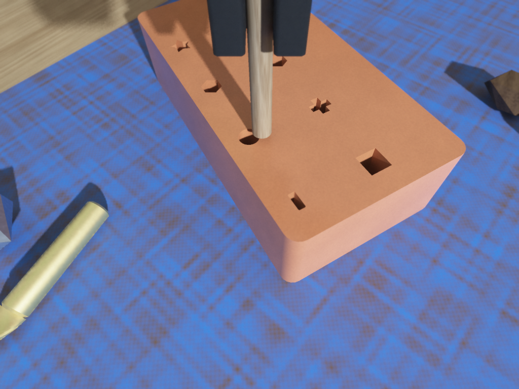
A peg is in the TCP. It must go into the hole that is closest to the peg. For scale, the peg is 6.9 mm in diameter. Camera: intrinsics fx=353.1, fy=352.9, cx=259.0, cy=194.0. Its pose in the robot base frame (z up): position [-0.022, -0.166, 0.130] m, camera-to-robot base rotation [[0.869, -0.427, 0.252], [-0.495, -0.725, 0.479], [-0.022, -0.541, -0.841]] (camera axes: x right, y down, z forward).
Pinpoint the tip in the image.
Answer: (261, 131)

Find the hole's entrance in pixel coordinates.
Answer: (248, 136)

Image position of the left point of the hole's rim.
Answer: (238, 137)

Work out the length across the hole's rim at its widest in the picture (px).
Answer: 21

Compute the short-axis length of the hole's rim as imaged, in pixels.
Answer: 16

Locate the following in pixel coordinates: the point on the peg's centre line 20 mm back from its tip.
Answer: (261, 85)

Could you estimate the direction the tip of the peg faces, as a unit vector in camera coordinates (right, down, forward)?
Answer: [0.02, 0.54, 0.84]

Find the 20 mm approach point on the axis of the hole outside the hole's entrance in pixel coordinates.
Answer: (245, 92)

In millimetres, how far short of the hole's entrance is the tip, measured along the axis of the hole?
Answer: 2.1 mm

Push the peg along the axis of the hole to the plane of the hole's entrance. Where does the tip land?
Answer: (261, 135)

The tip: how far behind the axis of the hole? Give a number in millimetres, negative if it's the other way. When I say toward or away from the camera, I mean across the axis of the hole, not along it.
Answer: 0.4

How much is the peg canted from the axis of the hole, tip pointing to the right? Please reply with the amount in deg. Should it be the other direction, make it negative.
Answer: 0

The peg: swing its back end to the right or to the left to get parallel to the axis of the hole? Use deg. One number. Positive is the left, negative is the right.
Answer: 0

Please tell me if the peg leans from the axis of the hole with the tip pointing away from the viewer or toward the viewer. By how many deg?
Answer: 0°

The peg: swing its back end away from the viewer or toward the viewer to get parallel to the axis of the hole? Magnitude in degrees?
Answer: 0°

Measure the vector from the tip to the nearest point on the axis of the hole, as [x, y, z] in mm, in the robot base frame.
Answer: [-4.3, 1.8, 0.0]

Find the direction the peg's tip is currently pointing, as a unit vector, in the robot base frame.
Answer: [0.00, 0.00, -1.00]

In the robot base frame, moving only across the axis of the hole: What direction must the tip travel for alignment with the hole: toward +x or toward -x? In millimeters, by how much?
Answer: 4.3 mm -x

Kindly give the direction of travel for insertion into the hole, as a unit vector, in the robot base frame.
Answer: [0.00, 0.00, -1.00]

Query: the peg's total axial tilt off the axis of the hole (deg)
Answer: 0
